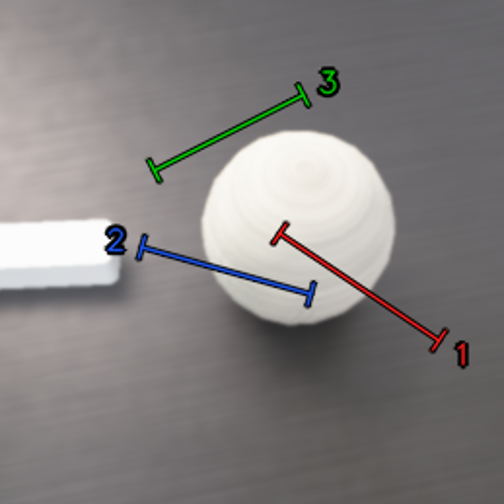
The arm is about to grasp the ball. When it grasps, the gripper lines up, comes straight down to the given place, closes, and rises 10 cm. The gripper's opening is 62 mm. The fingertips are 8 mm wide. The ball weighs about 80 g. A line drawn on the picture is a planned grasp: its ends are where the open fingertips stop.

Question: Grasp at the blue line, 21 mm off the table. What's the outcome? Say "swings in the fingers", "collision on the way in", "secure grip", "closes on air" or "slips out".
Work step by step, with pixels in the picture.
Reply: Open fingertips: (141, 247) and (310, 294)
Way in: a finger hits the ball at (329, 219).
Answer: collision on the way in
